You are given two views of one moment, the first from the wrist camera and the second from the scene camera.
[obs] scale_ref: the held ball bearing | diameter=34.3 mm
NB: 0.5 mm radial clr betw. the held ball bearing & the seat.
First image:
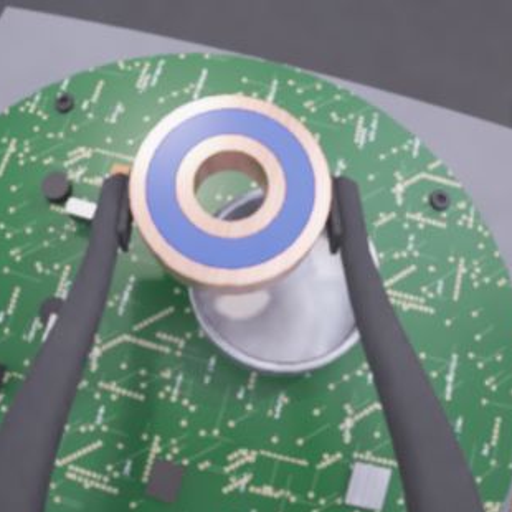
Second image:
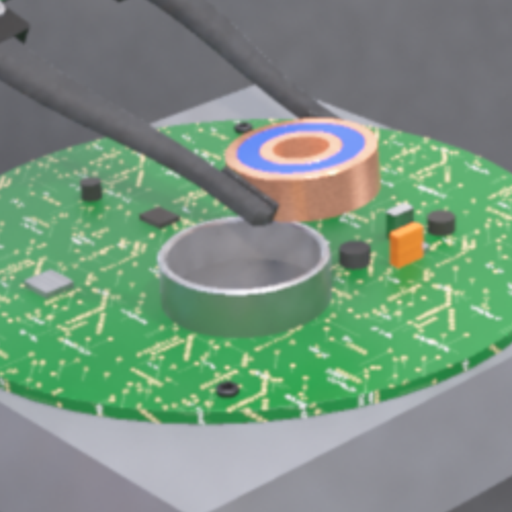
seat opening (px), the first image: (285, 274)
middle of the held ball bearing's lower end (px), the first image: (229, 203)
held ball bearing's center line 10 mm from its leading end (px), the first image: (230, 185)
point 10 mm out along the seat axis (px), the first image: (290, 260)
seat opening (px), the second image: (243, 252)
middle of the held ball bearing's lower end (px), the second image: (305, 190)
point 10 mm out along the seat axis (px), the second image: (241, 212)
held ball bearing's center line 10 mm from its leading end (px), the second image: (301, 149)
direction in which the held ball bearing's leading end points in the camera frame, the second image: [0.10, 0.90, 0.42]
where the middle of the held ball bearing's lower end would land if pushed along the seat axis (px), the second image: (307, 241)
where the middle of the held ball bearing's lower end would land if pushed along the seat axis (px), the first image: (229, 227)
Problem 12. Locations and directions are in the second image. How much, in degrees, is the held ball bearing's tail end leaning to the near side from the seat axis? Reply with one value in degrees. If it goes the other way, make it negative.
-1.3
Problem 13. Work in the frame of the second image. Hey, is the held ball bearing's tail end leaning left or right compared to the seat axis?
left
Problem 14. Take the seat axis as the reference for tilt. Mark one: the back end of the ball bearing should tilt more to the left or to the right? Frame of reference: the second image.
right
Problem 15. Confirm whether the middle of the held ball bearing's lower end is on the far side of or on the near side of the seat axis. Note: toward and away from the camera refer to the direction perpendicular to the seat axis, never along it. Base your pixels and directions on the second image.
far side
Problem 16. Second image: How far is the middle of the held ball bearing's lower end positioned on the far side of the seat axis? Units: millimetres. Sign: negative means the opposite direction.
3.9
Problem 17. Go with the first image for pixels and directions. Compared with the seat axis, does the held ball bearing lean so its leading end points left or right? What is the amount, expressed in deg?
left, 1.4°
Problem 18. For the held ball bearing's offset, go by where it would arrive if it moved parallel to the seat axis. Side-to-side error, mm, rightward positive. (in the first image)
-12.8 mm
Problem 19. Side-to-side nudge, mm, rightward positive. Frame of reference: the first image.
12.8 mm
